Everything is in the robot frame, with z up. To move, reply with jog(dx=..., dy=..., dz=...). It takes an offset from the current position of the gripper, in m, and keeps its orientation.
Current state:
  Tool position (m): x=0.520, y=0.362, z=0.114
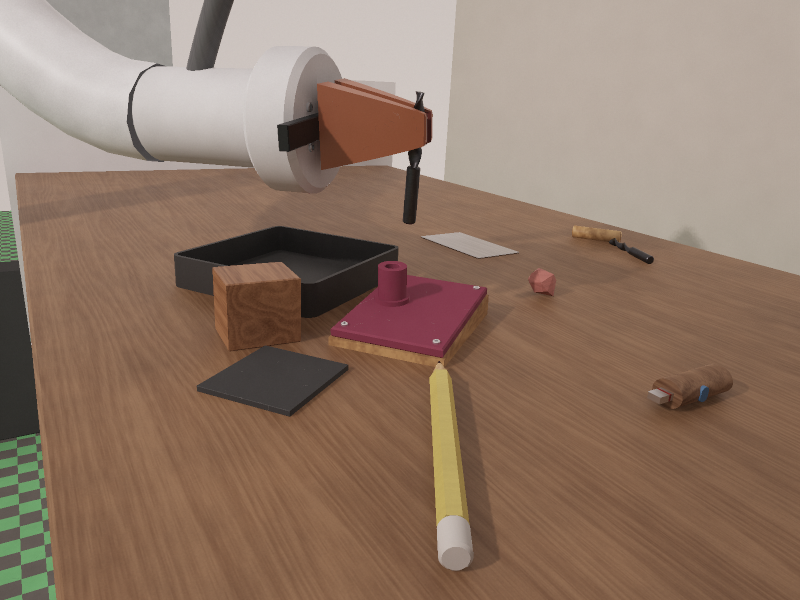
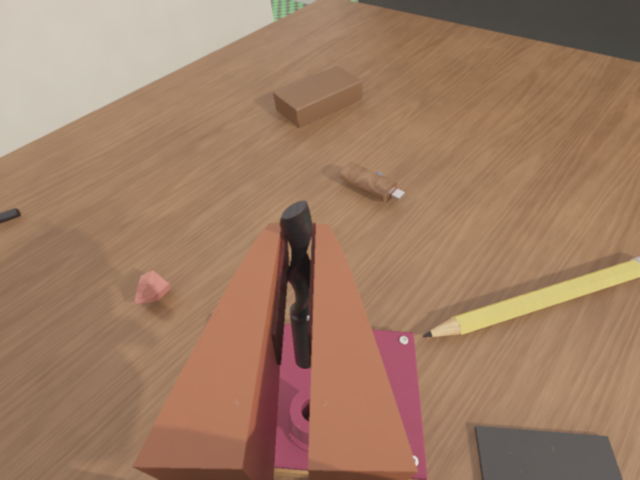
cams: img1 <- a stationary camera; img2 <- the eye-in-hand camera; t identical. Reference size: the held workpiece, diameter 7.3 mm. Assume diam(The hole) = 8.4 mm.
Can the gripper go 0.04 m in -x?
jog(dx=-0.040, dy=0.000, dz=0.000)
